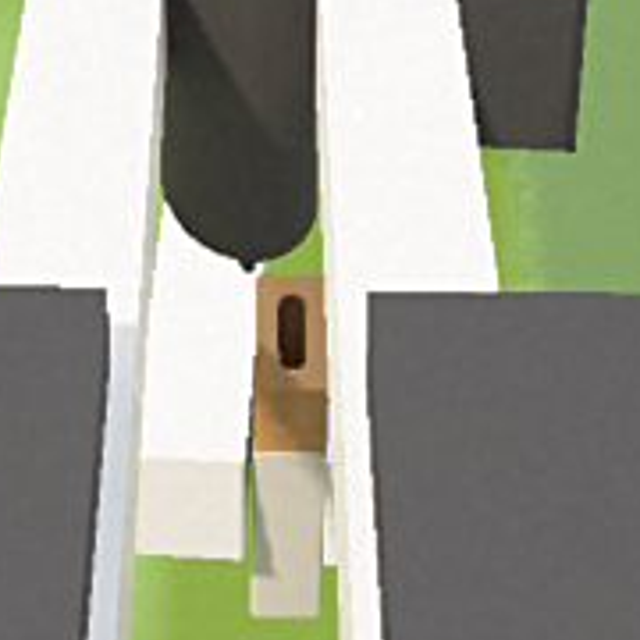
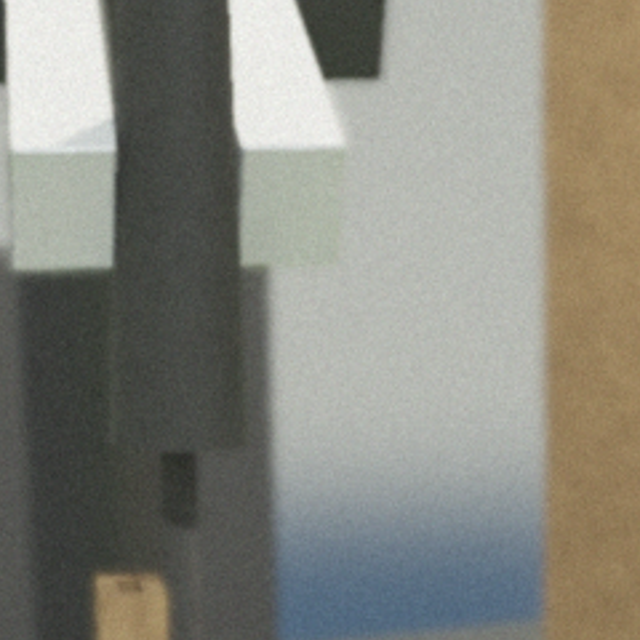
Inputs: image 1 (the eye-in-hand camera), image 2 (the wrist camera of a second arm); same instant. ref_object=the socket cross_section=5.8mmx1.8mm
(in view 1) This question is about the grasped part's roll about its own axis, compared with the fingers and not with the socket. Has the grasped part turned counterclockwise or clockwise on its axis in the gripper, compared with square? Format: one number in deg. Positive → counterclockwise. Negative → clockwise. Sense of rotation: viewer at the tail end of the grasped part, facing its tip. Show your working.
Across its tip, its midline runs from (230, 246) to (245, 242)
Square in the fingers, that would run from (229, 244) to (246, 244)
So it's rolled about 20° counterclockwise
Final answer: 20
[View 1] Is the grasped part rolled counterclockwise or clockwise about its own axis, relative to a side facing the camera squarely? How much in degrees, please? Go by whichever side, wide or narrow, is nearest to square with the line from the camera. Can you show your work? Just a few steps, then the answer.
Across its tip, its midline runs from (230, 246) to (245, 242)
Square to the camera, that would run from (229, 244) to (246, 244)
So it's rolled about 20° counterclockwise
Final answer: counterclockwise, 20°
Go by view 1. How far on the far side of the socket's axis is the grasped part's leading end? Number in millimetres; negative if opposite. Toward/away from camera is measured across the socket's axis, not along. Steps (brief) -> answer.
View 1: tip at (237, 244), socket at (292, 331)
View 2: tip at (179, 524), socket at (130, 585)
Let g be the gap along the axis, d the offset away from view 1's camera, and s the offset to the right in view 1
s ≈ -3.5 mm
In view 1 it looks 5.2 mm out along the axis: 0.58 g + 0.81 d + 0.01 s = 5.2
In view 2 it looks 4.4 mm out along the axis: 0.98 g - 0.18 d - 0.01 s = 4.4
Solving: g = 5.0 mm, d = 2.9 mm
Final answer: 2.9
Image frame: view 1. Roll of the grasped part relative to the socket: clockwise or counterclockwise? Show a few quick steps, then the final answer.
Across its tip, its midline runs from (230, 246) to (245, 242)
Matched to the socket, that would run from (229, 244) to (246, 244)
So it's rolled about 20° counterclockwise
Final answer: counterclockwise
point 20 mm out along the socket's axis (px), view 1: (297, 129)
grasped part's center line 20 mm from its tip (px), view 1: (240, 34)
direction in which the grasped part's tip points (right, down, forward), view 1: [0.01, 0.74, 0.68]
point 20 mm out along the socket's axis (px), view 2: (127, 315)
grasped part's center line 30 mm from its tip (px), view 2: (174, 105)
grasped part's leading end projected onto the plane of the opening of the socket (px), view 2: (180, 591)
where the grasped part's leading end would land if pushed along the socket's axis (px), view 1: (237, 292)
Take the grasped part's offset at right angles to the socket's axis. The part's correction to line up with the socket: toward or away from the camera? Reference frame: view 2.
Away
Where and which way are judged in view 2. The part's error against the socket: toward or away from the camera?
Toward
